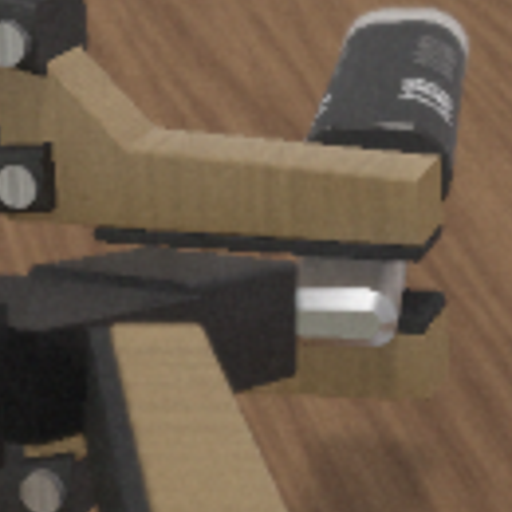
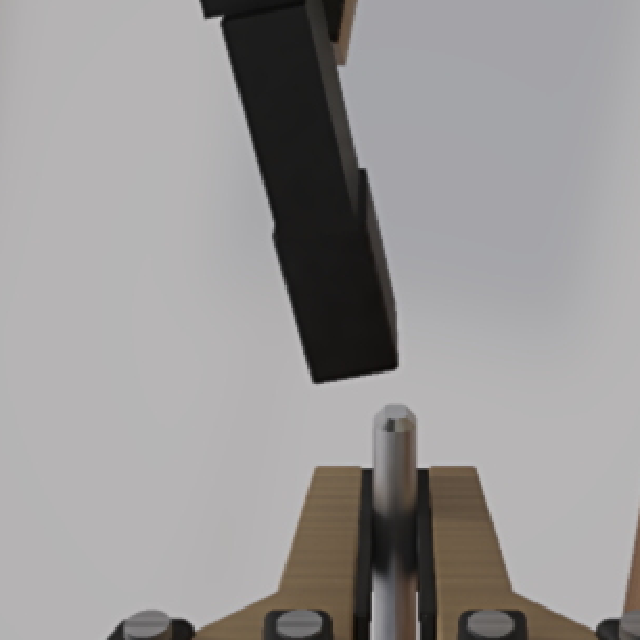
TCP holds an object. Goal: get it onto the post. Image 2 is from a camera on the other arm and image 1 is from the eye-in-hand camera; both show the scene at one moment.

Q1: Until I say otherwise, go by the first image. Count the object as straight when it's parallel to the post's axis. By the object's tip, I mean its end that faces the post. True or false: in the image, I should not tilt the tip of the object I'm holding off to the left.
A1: False
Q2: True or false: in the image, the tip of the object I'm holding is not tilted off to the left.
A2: True
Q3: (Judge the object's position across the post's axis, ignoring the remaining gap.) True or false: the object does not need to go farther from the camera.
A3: False
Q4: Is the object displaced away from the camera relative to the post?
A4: No
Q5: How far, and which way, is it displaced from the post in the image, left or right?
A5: 10 mm left
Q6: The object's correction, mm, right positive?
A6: 10 mm
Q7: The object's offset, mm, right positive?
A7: -10 mm
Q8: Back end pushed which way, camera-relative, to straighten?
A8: Away from the camera.
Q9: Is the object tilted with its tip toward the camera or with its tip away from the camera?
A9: It's tilted 3° with its tip away from the camera.
